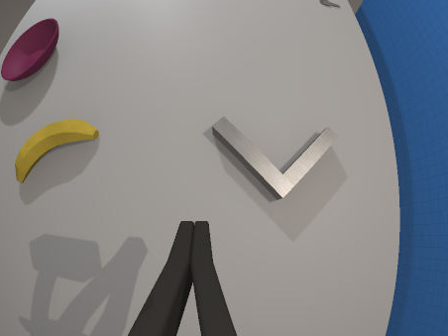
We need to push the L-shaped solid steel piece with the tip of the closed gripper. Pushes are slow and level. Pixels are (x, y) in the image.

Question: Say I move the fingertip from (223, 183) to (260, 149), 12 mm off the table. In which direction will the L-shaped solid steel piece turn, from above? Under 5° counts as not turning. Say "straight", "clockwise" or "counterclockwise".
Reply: clockwise
